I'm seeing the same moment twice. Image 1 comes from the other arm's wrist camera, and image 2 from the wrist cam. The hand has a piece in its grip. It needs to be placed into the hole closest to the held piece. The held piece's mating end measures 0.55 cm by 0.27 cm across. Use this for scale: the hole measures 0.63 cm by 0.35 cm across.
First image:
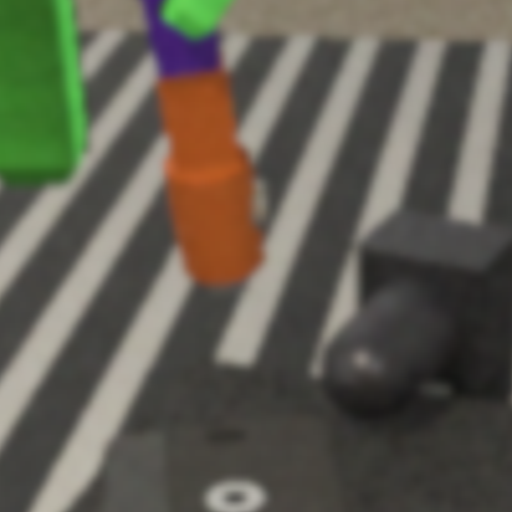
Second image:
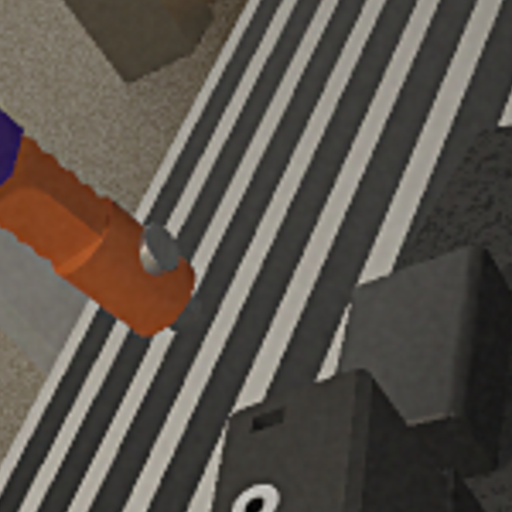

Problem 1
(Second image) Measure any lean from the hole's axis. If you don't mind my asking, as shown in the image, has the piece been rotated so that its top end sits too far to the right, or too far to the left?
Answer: Its top end sits 9.4° too far to the left.

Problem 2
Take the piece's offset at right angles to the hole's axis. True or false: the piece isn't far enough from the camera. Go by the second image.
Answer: True

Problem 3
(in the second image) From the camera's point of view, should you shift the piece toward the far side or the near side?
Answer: The far side

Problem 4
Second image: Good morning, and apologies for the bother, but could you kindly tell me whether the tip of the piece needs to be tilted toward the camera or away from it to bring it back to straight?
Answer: Toward
